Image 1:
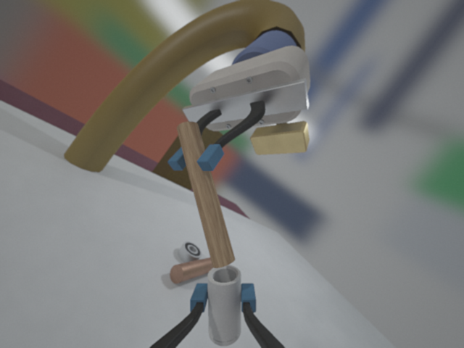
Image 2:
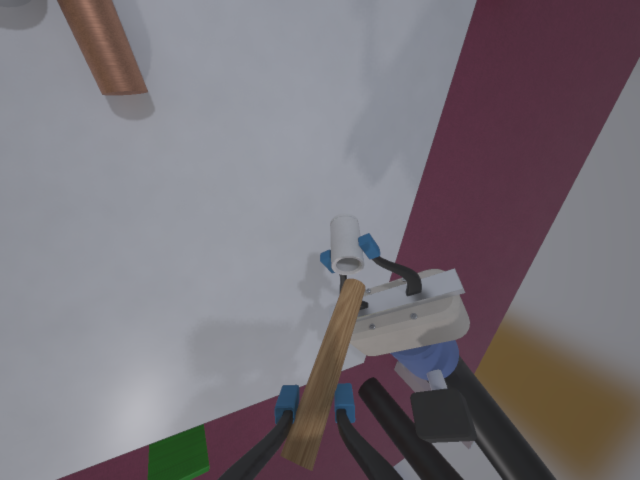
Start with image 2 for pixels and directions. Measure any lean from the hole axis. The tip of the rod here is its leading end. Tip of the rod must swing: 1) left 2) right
1
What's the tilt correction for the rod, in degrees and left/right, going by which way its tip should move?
20° left
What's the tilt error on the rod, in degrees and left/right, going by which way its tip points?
20° right
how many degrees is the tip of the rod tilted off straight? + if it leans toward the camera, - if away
-4°
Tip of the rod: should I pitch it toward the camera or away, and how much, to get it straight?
Toward, 4°
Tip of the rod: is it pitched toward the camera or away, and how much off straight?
Away, 4°
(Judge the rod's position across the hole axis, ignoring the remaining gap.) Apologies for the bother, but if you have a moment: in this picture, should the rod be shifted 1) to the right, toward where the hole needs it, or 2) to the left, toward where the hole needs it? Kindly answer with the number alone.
2
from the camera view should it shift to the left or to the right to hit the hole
to the left
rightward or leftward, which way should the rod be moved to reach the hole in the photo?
leftward
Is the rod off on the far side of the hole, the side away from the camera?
Yes
